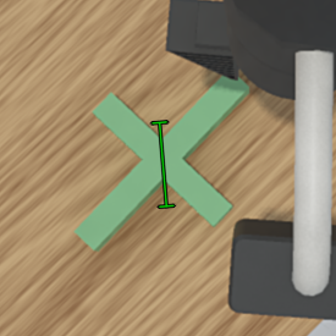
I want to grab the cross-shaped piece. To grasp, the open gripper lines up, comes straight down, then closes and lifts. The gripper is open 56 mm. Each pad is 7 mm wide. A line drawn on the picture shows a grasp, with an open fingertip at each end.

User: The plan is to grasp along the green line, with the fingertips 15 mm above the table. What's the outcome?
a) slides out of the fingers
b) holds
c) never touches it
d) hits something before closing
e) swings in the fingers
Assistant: b
